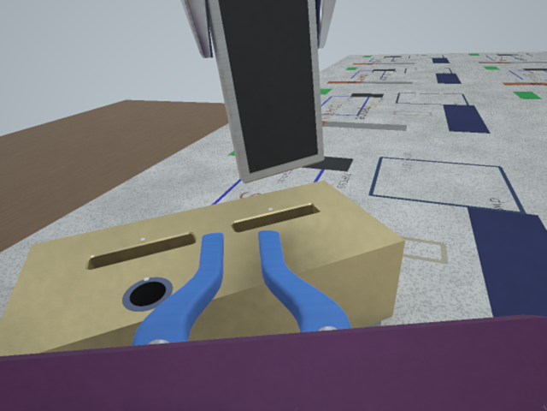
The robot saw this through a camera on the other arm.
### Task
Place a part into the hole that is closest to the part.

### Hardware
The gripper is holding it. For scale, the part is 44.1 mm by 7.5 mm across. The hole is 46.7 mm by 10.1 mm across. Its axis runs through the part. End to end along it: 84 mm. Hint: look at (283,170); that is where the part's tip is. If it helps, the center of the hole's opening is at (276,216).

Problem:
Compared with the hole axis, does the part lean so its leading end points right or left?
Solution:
Right

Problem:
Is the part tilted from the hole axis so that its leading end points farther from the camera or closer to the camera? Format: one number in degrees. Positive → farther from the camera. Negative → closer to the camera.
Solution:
2

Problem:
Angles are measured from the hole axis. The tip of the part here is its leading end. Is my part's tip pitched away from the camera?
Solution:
Yes.

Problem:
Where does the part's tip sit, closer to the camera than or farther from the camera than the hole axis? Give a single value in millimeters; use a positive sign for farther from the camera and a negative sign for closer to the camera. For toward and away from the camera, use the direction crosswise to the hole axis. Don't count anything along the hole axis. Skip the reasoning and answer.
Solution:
7.0

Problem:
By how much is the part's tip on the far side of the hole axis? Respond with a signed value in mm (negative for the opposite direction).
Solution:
7.0
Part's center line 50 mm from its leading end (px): (269,64)
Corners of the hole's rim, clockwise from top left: (230,222), (312,203), (321,211), (236,232)
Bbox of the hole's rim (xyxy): [230, 203, 321, 232]
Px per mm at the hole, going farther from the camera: 1.0
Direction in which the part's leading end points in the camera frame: [0.13, 0.86, 0.50]

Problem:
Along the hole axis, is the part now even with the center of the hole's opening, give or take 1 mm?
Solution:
No
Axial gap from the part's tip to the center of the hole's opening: 22.7 mm
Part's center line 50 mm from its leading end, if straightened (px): (279,63)
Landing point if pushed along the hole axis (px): (284,209)
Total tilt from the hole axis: 5°
